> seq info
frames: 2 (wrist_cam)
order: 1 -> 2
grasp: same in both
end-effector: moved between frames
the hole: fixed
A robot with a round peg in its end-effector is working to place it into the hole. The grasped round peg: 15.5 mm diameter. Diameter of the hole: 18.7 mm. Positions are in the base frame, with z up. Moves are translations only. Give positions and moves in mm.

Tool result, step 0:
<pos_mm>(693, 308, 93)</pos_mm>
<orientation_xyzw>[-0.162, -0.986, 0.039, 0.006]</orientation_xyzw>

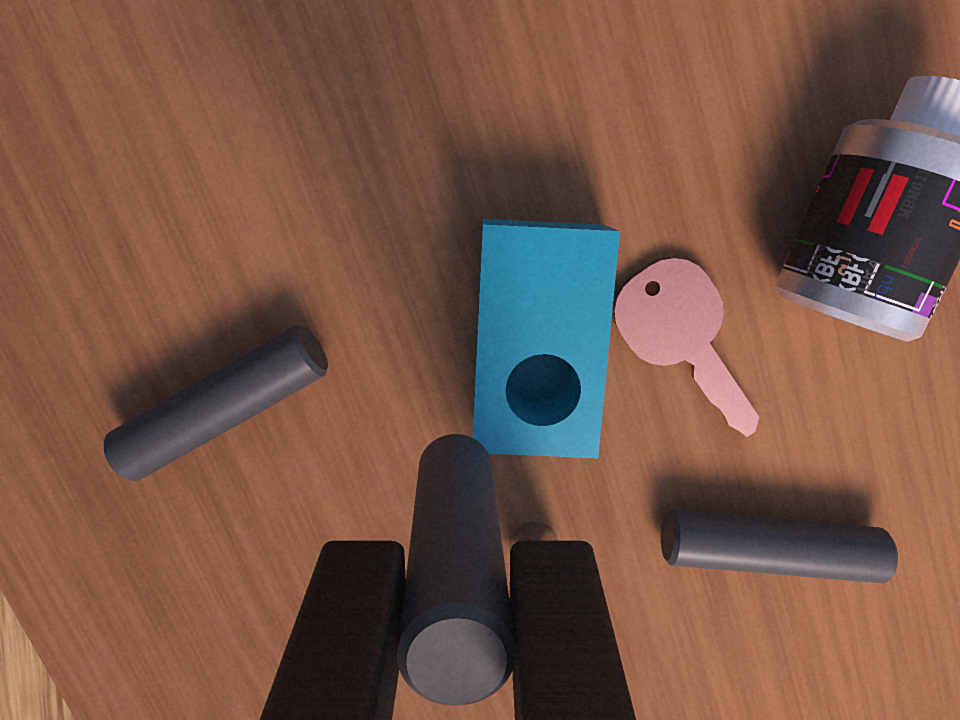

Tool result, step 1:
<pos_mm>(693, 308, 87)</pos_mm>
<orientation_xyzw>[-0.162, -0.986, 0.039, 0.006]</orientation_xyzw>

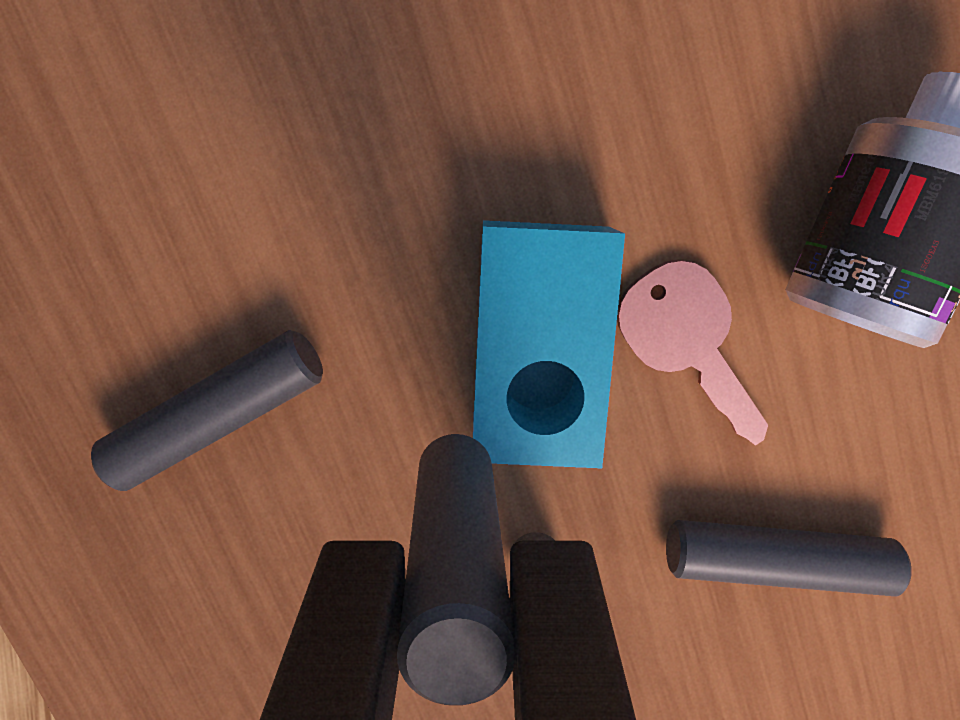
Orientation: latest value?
[-0.162, -0.986, 0.039, 0.006]
